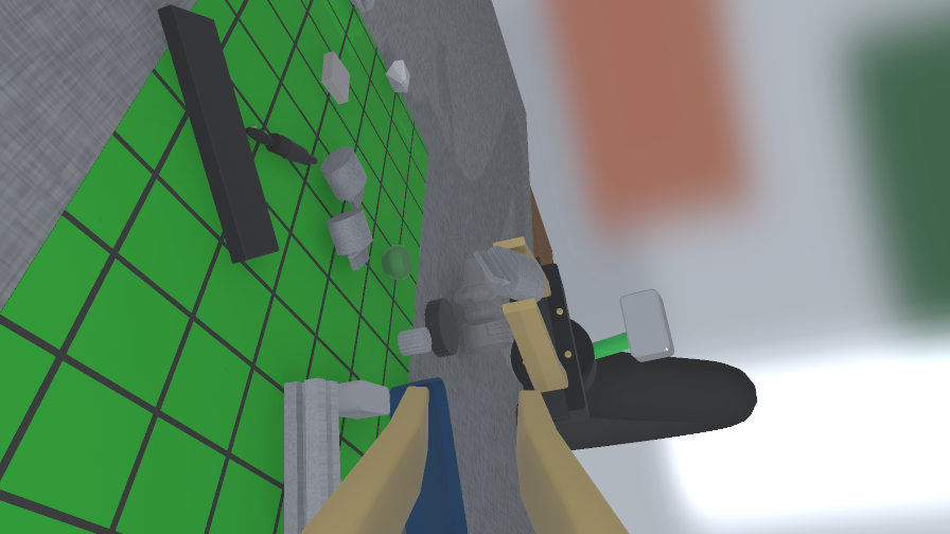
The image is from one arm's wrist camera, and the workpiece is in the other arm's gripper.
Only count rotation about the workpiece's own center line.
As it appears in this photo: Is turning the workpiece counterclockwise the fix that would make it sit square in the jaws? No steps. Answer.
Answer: no
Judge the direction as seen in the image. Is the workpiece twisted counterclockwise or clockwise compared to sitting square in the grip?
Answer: counterclockwise
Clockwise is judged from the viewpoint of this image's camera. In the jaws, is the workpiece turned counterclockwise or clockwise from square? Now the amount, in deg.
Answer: counterclockwise, 26.2 deg
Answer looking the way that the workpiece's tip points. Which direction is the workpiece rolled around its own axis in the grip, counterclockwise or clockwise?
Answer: clockwise
